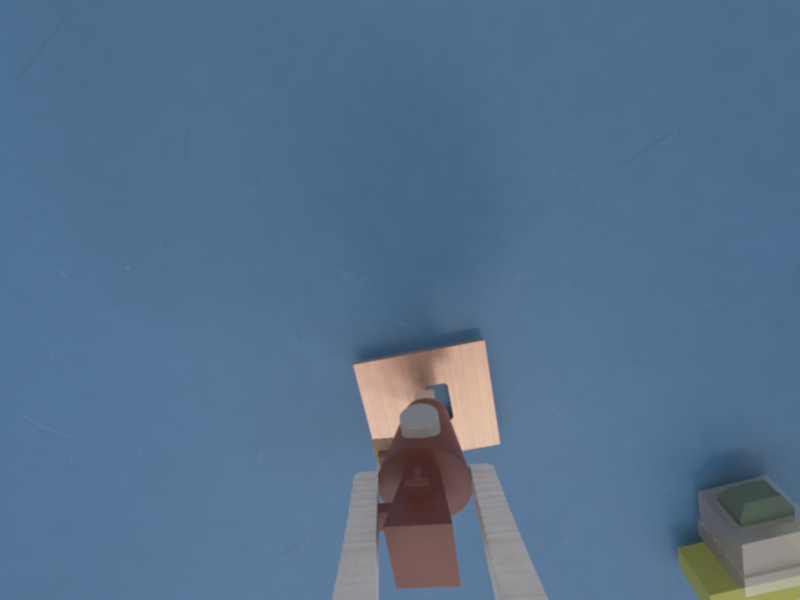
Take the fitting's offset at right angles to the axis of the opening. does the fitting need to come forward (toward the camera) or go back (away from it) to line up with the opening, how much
back, 4 mm

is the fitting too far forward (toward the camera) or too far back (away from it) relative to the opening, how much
too far forward, 4 mm

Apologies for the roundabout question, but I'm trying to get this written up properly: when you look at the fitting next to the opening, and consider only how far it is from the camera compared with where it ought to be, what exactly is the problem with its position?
It's too close to the camera

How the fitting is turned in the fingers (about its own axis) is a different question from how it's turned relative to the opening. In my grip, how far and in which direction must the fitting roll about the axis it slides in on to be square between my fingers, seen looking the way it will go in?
5° clockwise

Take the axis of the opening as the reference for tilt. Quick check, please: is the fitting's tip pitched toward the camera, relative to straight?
Yes

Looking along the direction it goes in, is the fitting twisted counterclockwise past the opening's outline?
No.

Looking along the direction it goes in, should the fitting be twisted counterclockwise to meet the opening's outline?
Yes.

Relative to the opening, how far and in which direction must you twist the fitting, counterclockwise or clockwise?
Twist it 3° counterclockwise.

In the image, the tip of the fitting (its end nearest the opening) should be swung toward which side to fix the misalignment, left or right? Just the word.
left

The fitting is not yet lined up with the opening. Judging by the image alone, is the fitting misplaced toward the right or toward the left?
Toward the left
